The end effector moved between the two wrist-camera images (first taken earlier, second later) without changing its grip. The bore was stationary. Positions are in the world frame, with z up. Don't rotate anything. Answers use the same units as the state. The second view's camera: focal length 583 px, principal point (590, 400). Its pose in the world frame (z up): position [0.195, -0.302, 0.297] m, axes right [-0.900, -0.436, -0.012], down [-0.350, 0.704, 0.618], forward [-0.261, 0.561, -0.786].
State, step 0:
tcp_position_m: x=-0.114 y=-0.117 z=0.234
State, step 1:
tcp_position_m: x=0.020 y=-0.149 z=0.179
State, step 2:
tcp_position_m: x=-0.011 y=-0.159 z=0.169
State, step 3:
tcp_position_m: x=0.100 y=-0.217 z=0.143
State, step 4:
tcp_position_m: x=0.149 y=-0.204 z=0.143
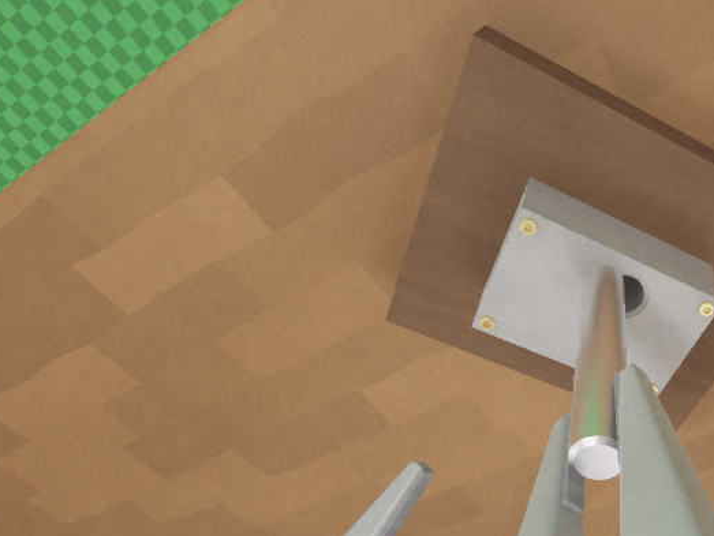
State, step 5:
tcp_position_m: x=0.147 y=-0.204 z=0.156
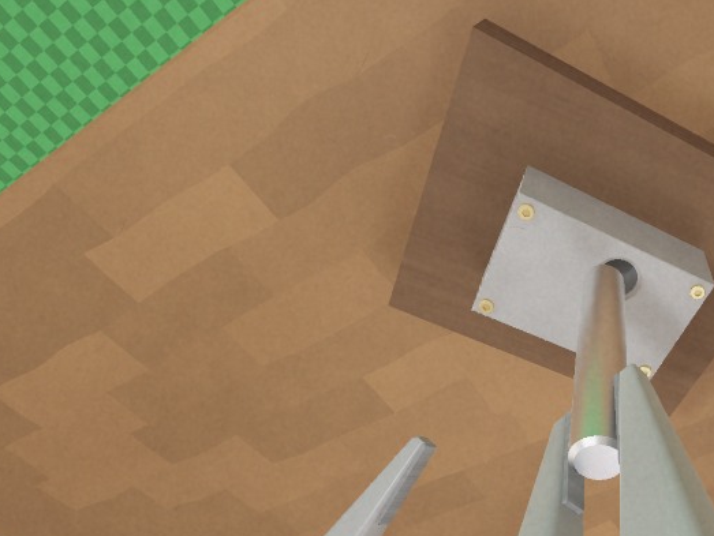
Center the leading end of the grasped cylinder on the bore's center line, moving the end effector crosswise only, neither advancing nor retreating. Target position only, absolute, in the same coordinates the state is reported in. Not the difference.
x=0.138 y=-0.200 z=0.156
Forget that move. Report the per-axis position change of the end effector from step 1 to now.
x=0.127 y=-0.055 z=-0.023
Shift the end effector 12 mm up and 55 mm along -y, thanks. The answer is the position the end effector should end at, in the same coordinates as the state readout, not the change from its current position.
x=0.147 y=-0.259 z=0.168
